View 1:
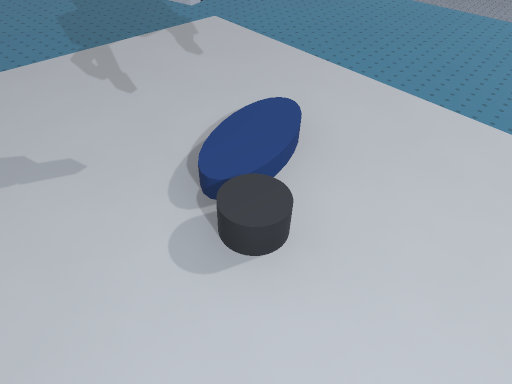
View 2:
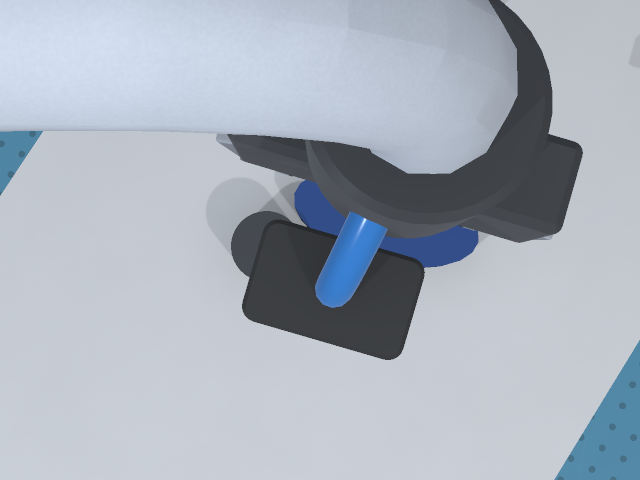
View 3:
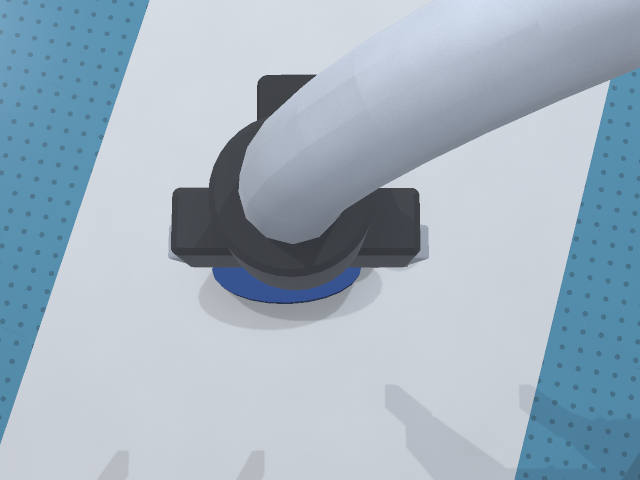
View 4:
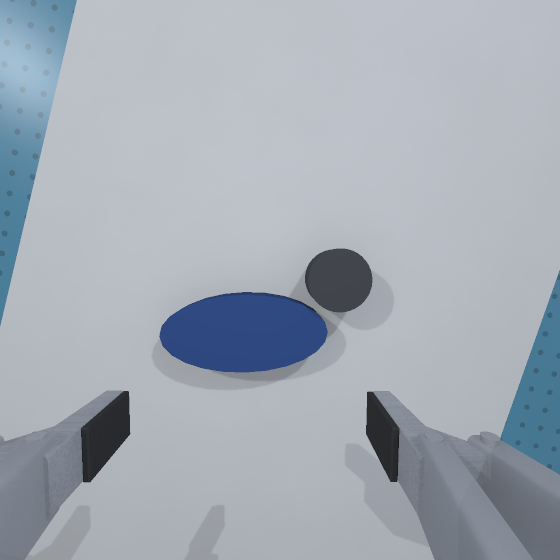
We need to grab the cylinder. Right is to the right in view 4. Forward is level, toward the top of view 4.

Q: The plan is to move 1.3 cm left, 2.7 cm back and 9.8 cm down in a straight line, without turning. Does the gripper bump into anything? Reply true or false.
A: false
